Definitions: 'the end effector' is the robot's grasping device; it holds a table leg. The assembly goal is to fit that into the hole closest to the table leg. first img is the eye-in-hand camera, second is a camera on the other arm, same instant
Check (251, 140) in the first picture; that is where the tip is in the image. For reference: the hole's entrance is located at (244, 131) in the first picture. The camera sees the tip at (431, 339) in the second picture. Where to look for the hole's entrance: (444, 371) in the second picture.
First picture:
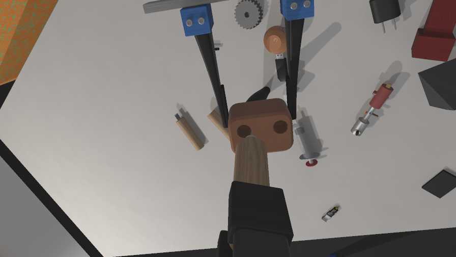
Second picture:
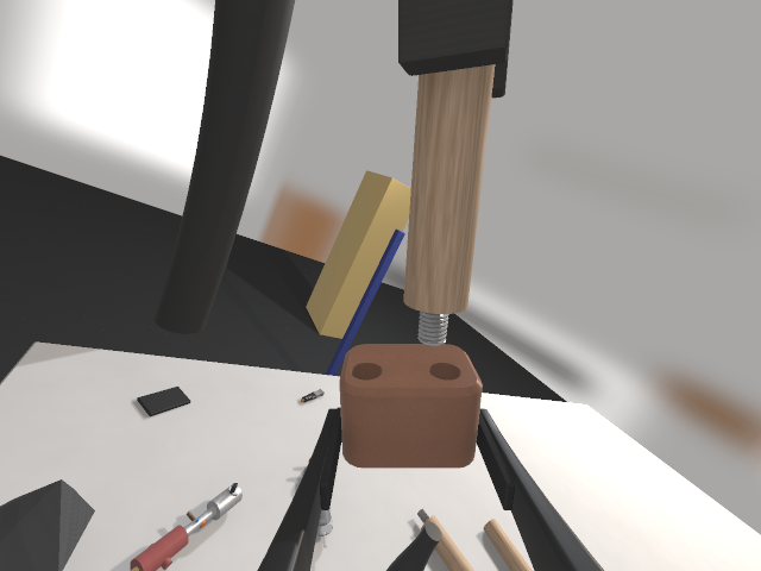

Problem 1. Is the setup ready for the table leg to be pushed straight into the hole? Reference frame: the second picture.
Not yet. Tilt the table leg's rear end 2° to the left, pivoting on its tip. Shift the table leg 5.1 mm to the right and 1.8 mm toward the viewer. Then slide it straight in.
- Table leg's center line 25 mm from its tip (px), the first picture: (251, 159)
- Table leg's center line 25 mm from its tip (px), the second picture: (438, 270)
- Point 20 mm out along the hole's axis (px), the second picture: (448, 318)
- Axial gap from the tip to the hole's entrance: 10.7 mm
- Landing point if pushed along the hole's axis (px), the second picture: (430, 366)
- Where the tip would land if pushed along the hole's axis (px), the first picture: (250, 133)
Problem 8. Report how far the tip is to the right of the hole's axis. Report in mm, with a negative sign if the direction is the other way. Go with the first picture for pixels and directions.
4.9
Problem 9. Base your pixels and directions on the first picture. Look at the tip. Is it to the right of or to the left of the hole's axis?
Right
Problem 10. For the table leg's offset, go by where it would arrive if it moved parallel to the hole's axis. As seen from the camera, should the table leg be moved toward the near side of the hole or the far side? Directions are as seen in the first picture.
near
